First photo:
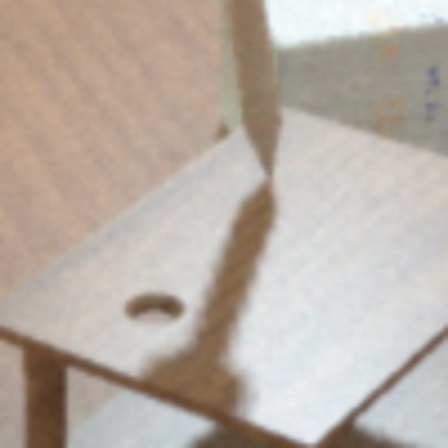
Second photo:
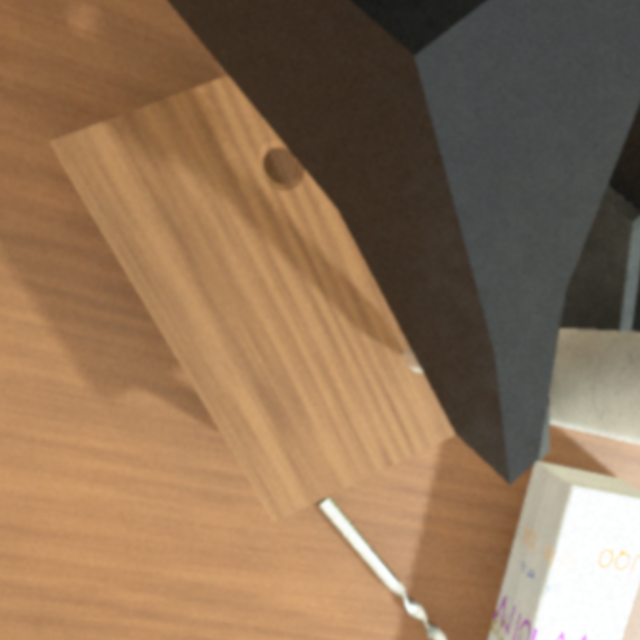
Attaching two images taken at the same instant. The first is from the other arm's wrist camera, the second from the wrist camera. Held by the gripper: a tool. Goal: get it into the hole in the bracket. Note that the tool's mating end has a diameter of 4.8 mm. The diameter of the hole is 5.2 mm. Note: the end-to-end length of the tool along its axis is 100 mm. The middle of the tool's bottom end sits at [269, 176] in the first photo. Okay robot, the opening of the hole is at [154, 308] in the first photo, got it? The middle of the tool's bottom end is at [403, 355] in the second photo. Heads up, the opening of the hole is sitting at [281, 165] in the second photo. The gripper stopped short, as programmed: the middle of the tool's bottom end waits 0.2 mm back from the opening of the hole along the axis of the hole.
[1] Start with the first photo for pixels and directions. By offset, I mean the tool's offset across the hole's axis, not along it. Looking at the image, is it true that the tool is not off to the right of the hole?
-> No

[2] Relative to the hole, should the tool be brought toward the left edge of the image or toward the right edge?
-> It should be brought toward the left edge.

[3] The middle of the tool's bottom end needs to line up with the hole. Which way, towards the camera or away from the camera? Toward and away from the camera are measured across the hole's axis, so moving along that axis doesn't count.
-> towards

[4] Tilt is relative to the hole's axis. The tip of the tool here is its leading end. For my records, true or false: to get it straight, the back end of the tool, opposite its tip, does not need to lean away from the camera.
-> True
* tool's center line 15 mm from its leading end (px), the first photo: [255, 67]
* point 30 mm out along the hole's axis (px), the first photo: [158, 78]
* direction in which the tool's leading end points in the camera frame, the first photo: [0.16, 0.90, 0.41]
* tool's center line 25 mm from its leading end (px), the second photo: [459, 363]
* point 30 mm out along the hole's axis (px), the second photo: [307, 156]
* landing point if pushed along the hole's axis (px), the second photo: [403, 355]
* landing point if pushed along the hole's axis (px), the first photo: [269, 178]

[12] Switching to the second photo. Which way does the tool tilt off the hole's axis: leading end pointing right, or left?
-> left

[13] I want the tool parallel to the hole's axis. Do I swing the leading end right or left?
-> right
